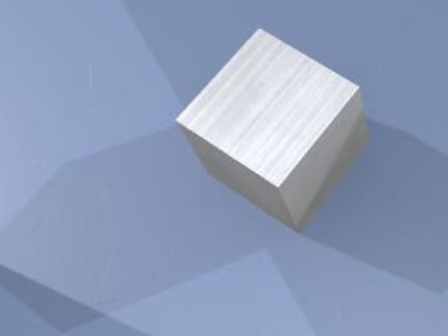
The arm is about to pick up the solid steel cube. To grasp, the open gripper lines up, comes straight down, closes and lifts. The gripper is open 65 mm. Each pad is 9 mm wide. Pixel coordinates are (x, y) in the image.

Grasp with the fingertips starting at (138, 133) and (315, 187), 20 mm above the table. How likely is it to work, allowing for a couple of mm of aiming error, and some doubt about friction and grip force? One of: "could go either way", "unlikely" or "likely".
could go either way
